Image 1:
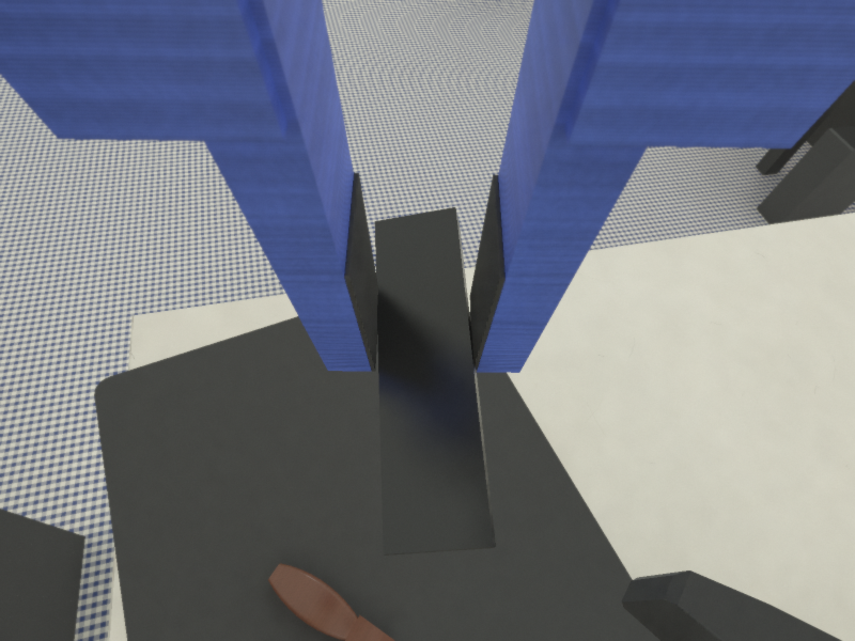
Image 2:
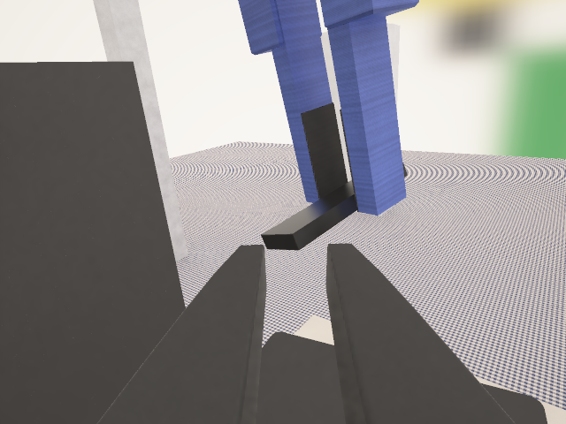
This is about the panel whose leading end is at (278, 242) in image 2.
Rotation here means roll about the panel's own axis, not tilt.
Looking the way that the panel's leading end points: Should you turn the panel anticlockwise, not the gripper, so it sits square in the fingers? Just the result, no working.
Yes
